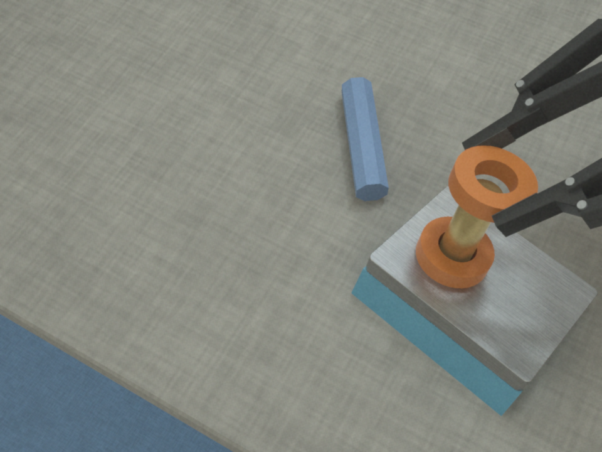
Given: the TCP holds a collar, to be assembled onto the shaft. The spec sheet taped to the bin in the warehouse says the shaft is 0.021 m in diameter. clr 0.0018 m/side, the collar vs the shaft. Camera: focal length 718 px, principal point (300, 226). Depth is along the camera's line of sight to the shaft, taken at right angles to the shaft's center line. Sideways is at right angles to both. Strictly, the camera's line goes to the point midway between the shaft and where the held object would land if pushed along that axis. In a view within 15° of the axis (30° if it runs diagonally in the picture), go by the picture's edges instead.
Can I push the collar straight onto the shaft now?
Yes. It's lined up and straight, so push it straight on.
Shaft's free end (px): (485, 192)
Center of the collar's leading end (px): (488, 190)
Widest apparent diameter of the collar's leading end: 85 px
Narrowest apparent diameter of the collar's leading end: 57 px
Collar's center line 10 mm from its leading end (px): (495, 178)
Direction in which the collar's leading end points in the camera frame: [-0.14, 0.62, 0.77]
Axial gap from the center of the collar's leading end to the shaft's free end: 2.6 mm
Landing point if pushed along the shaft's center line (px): (487, 193)
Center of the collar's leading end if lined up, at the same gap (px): (487, 189)
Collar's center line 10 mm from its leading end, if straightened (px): (495, 178)
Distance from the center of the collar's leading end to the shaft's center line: 1.1 mm
